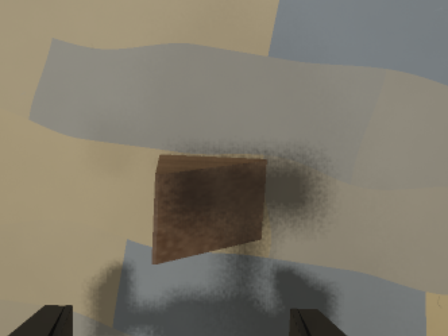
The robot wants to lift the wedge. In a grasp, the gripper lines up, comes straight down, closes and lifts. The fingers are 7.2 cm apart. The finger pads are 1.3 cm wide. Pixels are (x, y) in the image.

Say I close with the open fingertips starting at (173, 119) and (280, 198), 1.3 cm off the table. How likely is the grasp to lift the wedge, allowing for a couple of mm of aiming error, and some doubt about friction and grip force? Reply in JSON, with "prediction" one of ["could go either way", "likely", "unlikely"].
{"prediction": "unlikely"}
